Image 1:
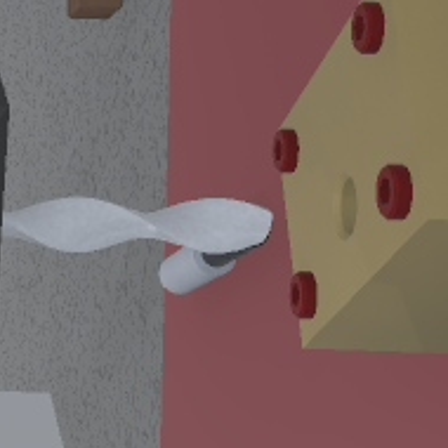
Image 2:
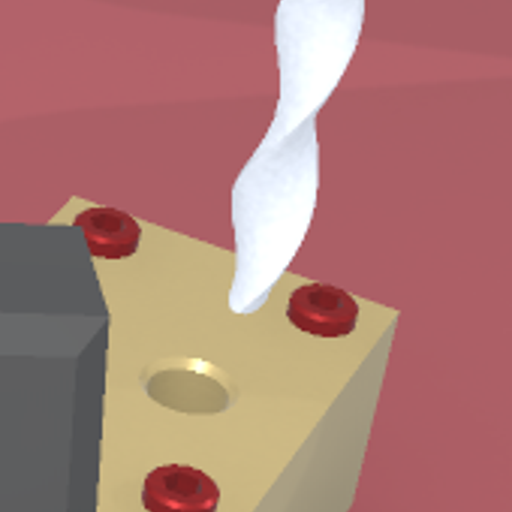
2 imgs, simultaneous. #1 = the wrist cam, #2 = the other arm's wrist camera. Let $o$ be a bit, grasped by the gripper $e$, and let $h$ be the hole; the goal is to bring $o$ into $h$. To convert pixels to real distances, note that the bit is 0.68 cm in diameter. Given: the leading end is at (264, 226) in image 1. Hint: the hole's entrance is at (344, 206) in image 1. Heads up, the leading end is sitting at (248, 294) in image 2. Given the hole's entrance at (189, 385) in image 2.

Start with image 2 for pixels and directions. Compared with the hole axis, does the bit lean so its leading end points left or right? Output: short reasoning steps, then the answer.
Leading end at (248, 294)
20 mm back along its center line: (300, 90)
If it were straight, that would be at (293, 87)
The difference has a component of 7.6 px right
At about 12.5 px/mm, that's 7.6 / 12.5 = 0.6 mm
Its rear end leans asin(0.6 / 20) = 2° that way, so its leading end points left
So: Left
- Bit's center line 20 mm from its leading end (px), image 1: (101, 225)
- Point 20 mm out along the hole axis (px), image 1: (182, 200)
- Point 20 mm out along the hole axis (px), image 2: (230, 186)
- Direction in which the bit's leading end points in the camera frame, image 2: [-0.13, 0.83, 0.54]
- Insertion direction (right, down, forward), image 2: [-0.10, 0.84, 0.54]
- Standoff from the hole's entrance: 10.4 mm
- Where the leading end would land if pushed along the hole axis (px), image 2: (227, 395)
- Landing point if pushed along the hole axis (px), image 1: (349, 229)
